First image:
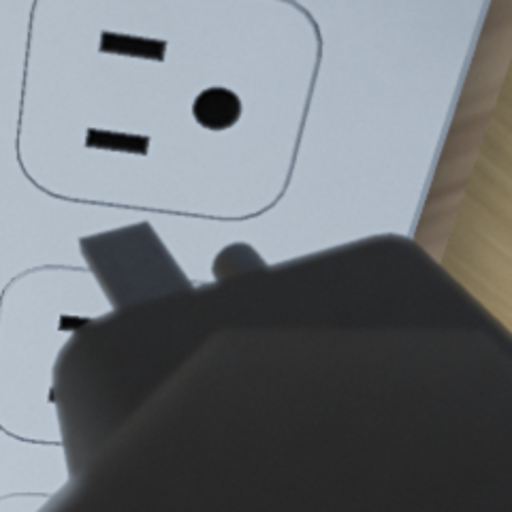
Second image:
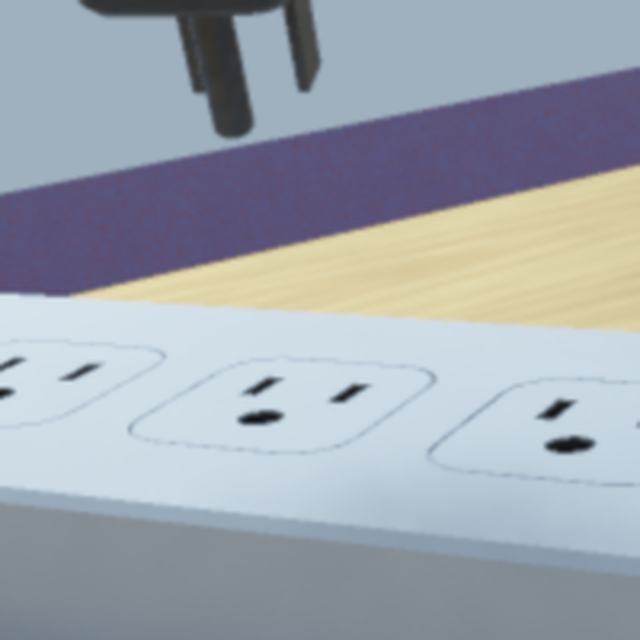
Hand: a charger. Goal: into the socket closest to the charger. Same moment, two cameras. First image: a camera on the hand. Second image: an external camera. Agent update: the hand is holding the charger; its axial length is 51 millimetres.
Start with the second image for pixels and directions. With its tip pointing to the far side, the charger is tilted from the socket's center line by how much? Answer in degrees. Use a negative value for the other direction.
19

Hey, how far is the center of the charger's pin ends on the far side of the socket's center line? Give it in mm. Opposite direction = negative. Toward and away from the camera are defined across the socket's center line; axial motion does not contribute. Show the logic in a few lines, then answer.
The second image: tip at (247, 104), socket at (284, 402)
The first image: tip at (174, 278), socket at (168, 101)
Let g be the gap along the axis, d the offset away from the second image's camera, and s the offset to the right in the second image
s ≈ 0.1 mm
In the second image it looks 34.1 mm out along the axis: 0.95 g + 0.3 d = 34.1
In the first image it looks -0.1 mm across the axis (right is positive): -0.93 d - 0.36 s = -0.1
Solving: g = 35.9 mm, d = 0.1 mm
Answer: 0.1

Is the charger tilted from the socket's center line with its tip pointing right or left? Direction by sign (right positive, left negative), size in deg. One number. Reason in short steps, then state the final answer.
Tip at (247, 104)
10 mm back along its center line: (230, 21)
If it were straight, that would be at (236, 12)
The difference has a component of 6.5 px left
At about 8.92 px/mm, that's 6.5 / 8.92 = 0.7 mm
Its tail end leans asin(0.7 / 10) = 4° that way, so its tip points right
Answer: 4

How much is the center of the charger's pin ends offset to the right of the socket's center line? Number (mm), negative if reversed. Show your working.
Tip at (247, 104), socket at (284, 402)
Gap along the axis ≈ 35.8 mm
Pushed straight in, it lands at (285, 402)
Its miss has a component of 0.4 px right
Scale that way ≈ 8.04 px/mm
Offset = 0.4 / 8.04 = 0.0 mm
Answer: 0.0

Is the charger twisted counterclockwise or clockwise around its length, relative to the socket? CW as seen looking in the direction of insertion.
counterclockwise

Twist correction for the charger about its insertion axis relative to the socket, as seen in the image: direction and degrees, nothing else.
clockwise 14°

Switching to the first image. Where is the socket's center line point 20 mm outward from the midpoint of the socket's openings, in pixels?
(171, 189)

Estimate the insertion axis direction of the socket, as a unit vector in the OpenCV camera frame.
[-0.13, -0.54, 0.83]

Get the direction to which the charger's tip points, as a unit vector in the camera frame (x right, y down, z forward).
[-0.45, -0.46, 0.77]

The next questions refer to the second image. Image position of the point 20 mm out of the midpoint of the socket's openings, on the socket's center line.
(264, 241)

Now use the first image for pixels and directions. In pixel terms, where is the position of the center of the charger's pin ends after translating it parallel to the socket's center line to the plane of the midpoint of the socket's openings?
(167, 101)
